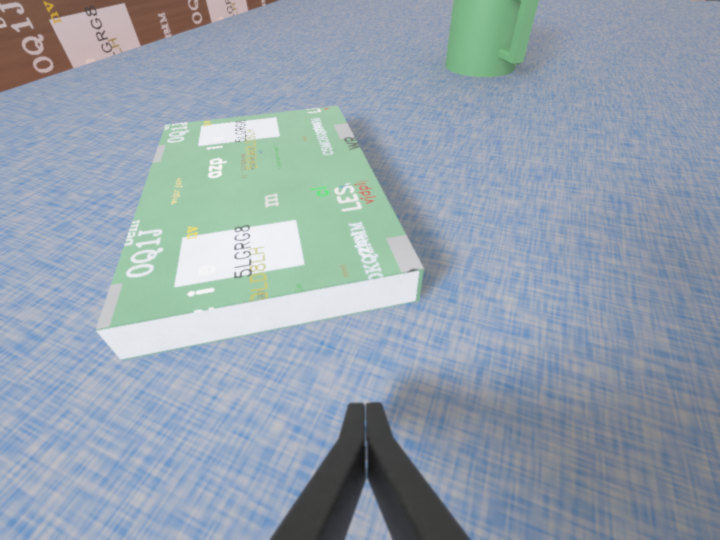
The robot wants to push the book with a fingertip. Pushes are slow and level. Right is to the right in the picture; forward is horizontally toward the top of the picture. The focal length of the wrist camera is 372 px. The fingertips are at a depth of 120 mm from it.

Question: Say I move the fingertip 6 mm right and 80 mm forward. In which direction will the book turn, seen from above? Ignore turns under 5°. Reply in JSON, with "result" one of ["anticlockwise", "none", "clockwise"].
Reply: {"result": "anticlockwise"}

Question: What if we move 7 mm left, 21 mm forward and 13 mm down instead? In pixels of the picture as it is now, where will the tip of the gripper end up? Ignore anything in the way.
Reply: [346, 382]

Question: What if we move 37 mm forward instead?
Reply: [364, 328]

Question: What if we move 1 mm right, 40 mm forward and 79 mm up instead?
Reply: [363, 127]

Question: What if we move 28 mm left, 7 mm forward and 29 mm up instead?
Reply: [265, 356]

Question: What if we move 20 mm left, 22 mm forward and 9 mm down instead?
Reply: [312, 376]
